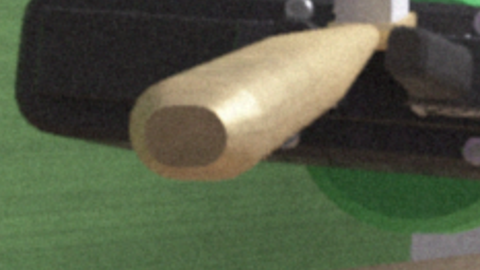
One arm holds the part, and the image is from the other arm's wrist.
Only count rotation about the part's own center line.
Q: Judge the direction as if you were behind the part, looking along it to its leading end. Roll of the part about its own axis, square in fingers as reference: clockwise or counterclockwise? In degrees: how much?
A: Clockwise, 5°

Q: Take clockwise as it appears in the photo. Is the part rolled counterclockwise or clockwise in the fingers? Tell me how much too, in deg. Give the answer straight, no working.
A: Counterclockwise, 5°

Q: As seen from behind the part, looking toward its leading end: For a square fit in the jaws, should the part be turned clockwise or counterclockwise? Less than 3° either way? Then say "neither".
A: Counterclockwise

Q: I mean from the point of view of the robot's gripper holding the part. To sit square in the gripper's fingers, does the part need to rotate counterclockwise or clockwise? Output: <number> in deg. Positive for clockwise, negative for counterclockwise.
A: -5
